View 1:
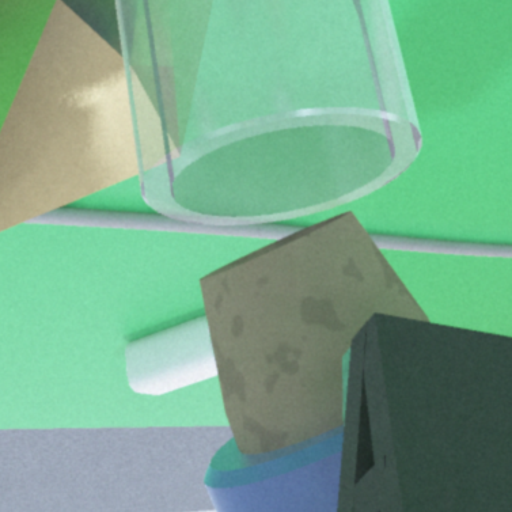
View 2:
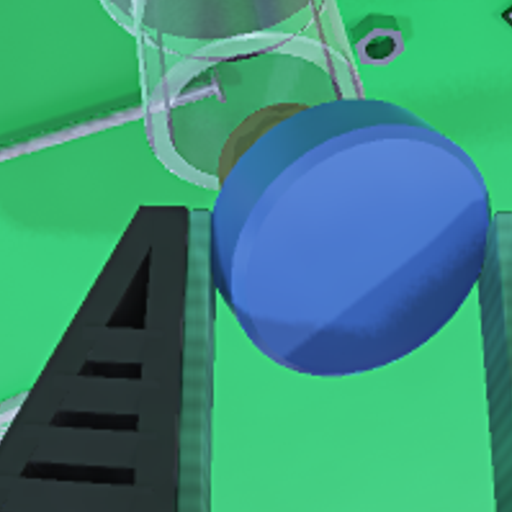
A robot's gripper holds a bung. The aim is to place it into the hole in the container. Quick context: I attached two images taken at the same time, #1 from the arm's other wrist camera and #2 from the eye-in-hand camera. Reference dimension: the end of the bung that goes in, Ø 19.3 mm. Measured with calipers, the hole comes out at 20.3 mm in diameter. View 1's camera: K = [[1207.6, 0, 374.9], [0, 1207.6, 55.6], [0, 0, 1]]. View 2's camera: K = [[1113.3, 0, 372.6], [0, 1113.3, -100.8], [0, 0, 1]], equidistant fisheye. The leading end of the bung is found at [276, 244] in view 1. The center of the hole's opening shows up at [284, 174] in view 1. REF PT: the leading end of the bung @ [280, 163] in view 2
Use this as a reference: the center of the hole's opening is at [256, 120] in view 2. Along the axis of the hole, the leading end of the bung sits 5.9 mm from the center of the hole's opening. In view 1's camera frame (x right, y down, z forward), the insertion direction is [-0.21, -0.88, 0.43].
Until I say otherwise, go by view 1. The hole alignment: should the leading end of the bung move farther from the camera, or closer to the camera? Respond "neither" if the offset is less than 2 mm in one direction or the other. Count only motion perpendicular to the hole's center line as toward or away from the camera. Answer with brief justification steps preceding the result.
View 1: leading end at [276, 244], hole at [284, 174]
View 2: leading end at [280, 163], hole at [256, 120]
Let g be the gap along the axis, d the offset away from view 1's camera, and s the offset to the right in view 1
s ≈ -1.9 mm
In view 1 it looks 5.9 mm out along the axis: 0.93 g + 0.36 d = 5.9
In view 2 it looks 1.6 mm across the axis (right is positive): 0.96 d - 0.29 s = 1.6
Solving: g = 5.9 mm, d = 1.1 mm
Answer: neither

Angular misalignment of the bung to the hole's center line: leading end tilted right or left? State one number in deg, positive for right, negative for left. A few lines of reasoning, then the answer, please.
Leading end at [276, 244]
10 mm back along its center line: [321, 350]
If it were straight, that would be at [296, 356]
The difference has a component of 26.2 px right
At about 11.71 px/mm, that's 26.2 / 11.71 = 2.2 mm
Its back end leans asin(2.2 / 10) = 13° that way, so its leading end points left
Answer: -13

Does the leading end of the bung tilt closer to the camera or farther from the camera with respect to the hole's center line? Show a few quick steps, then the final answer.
If it were straight, the bung would be seen about 72° from end-on
It's seen about 93° from end-on
Its back end leans 93 - 72 = 21° farther from the camera, so its leading end points closer to the camera
Answer: Closer

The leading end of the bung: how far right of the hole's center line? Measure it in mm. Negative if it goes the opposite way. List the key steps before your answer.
Leading end at [276, 244], hole at [284, 174]
Gap along the axis ≈ 5.9 mm
Pushed straight in, it lands at [264, 182]
Its miss has a component of 21.3 px left
Scale that way ≈ 11.21 px/mm
Offset = 21.3 / 11.21 = 1.9 mm
Answer: -1.9
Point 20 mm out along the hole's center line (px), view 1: [327, 398]
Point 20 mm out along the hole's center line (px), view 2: [286, 256]
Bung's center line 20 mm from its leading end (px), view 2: [356, 245]
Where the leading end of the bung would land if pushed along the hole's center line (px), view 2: [271, 126]
